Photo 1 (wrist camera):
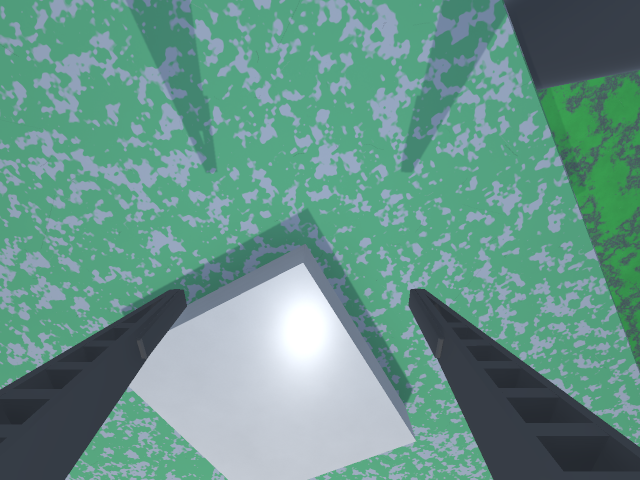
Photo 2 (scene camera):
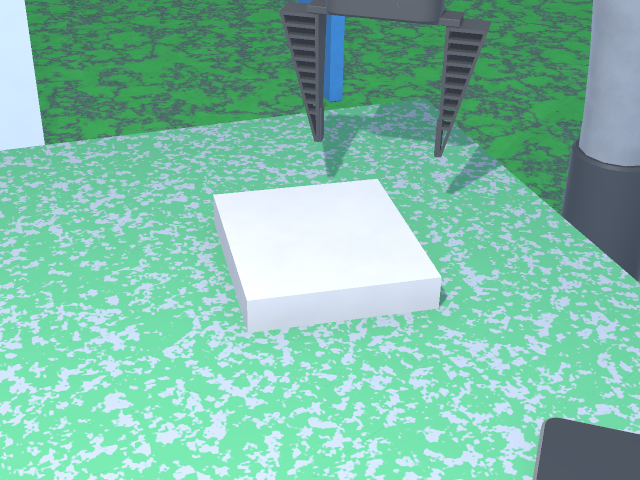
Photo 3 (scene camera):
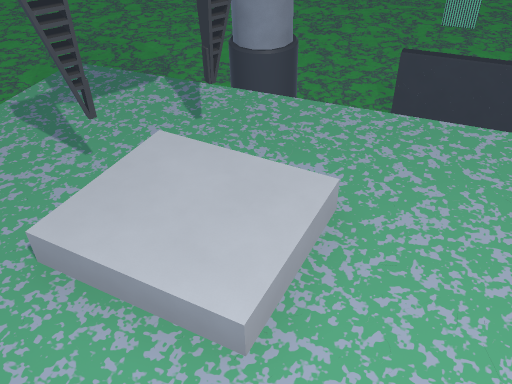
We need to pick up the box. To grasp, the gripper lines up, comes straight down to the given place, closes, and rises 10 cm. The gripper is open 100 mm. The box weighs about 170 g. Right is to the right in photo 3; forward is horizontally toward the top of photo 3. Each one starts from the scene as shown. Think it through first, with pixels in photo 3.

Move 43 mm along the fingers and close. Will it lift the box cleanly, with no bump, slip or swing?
Open fingertips: [106, 160] and [210, 125]
Their height above the table: 17 mm
Way in: clear.
The fingers overlap it by 11 mm from their tips.
They meet a corner or a slope.
That's too steep for friction to hold.
Answer: No.

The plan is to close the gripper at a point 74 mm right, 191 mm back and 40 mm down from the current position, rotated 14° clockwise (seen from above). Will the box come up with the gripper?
Open fingertips: [150, 338] and [318, 290]
Their height above the table: 20 mm
Way in: clear.
The fingers overlap it by 8 mm from their tips.
They meet a corner or a slope.
That's too steep for friction to hold.
Answer: No
